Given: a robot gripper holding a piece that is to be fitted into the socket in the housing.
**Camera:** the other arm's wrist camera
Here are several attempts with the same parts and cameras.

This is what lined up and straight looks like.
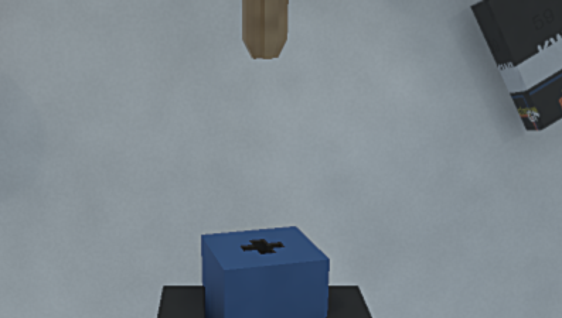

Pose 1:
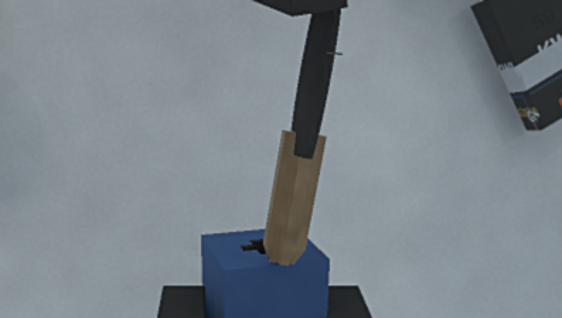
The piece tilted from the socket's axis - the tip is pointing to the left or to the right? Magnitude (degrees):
left, 9°
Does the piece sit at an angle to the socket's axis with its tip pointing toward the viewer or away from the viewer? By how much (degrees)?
toward, 8°
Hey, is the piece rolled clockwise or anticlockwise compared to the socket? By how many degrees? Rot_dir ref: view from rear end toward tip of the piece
clockwise, 4°
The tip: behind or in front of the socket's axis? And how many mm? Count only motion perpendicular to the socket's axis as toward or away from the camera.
in front, 8.0 mm
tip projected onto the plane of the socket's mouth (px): (281, 265)

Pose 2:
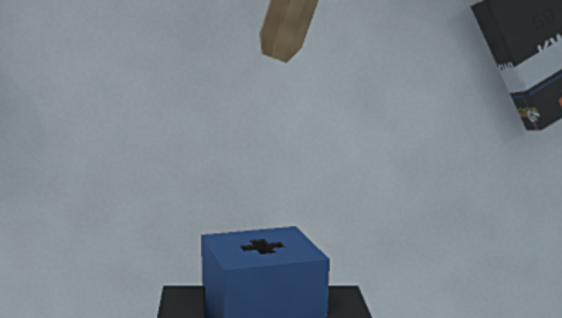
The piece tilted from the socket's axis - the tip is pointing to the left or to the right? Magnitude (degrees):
left, 19°
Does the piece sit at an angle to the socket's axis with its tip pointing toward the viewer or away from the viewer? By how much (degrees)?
toward, 8°
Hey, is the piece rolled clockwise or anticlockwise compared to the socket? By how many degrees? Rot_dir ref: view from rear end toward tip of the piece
clockwise, 9°
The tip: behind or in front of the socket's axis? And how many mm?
in front, 2.4 mm
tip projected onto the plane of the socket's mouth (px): (270, 251)

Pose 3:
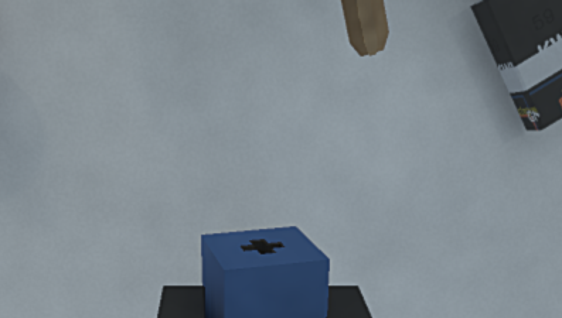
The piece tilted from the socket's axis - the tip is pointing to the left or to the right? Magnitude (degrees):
right, 15°
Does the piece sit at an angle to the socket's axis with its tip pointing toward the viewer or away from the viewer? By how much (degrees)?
away, 6°
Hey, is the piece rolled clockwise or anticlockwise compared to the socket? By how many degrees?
clockwise, 18°
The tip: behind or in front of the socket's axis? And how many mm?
behind, 13.8 mm
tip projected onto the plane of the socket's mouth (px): (359, 221)

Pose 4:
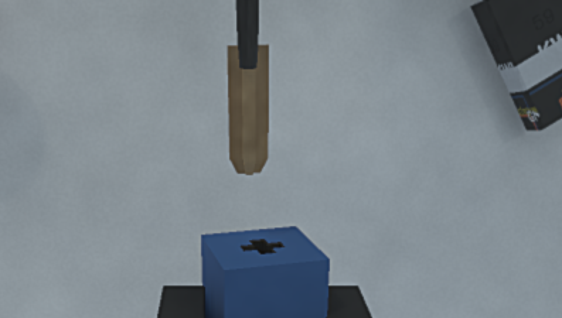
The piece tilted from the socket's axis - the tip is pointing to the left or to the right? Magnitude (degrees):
right, 1°
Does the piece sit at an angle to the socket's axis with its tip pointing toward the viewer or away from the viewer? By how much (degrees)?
toward, 2°
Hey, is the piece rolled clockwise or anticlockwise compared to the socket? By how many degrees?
clockwise, 12°
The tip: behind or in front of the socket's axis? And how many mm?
behind, 3.7 mm
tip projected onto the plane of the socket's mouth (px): (248, 238)

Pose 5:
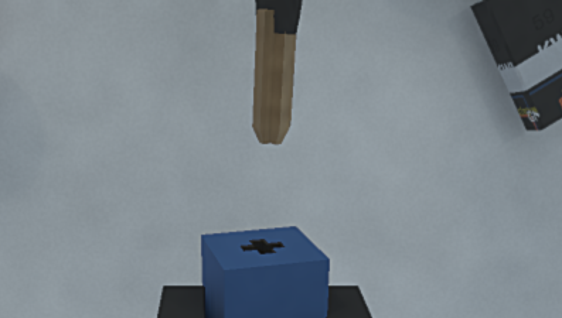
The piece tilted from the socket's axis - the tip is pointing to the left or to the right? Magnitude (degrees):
left, 2°
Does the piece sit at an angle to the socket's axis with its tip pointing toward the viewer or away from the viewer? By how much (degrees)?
toward, 1°
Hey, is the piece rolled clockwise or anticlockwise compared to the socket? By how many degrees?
anticlockwise, 22°
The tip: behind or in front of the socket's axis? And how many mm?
behind, 3.4 mm
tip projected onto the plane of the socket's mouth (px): (269, 239)

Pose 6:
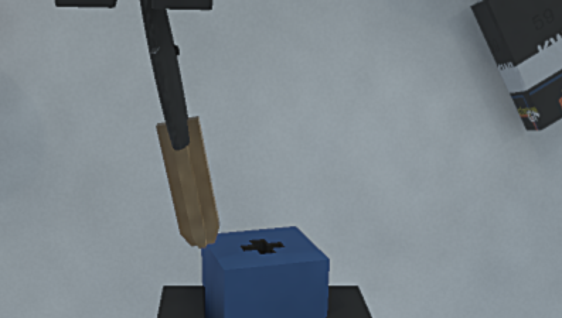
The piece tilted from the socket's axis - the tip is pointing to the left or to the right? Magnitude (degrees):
right, 10°
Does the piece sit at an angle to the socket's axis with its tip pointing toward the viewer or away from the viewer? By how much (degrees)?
away, 2°
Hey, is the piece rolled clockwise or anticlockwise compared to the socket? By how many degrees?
clockwise, 16°
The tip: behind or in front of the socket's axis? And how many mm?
in front, 4.8 mm
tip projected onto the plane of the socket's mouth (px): (203, 257)

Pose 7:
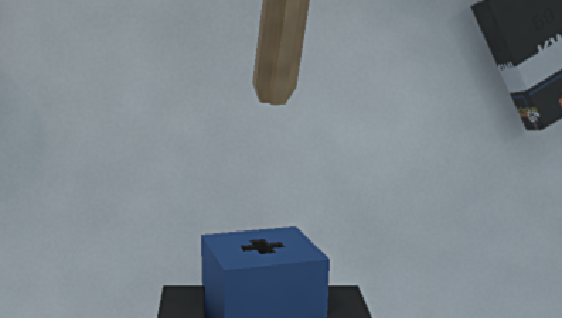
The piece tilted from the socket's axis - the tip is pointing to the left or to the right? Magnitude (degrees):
left, 7°
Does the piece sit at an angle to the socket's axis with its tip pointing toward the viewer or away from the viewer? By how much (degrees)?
toward, 2°
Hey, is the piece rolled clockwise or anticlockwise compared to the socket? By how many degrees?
0°
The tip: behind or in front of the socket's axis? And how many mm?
in front, 1.7 mm
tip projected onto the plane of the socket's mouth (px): (269, 250)
